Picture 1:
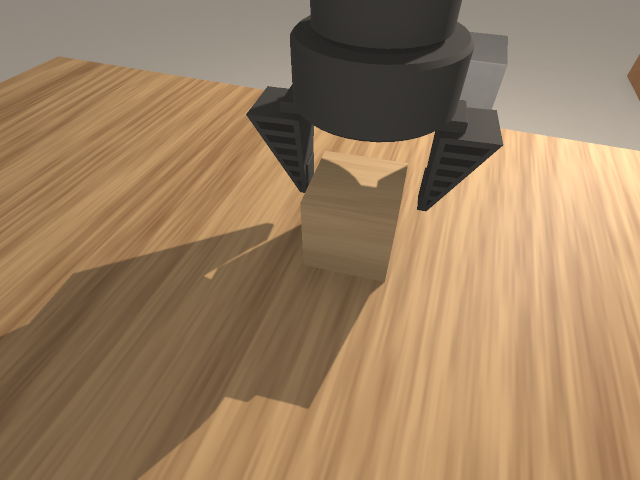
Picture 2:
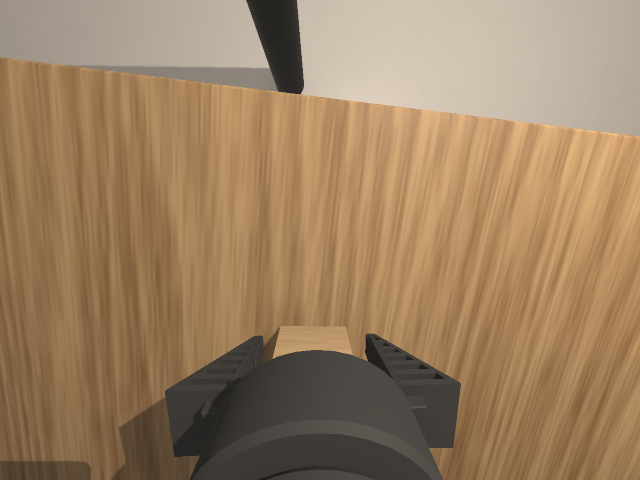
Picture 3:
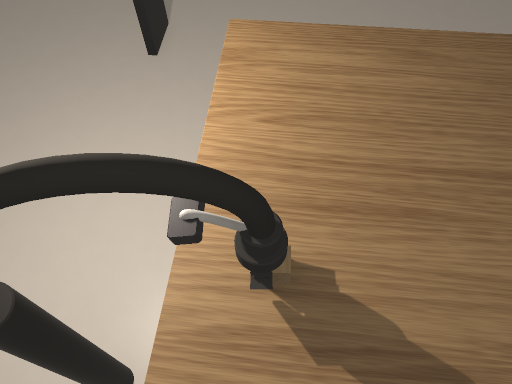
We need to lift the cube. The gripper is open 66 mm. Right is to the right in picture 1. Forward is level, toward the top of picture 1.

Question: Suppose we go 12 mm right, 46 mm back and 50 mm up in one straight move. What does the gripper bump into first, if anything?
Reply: The cube
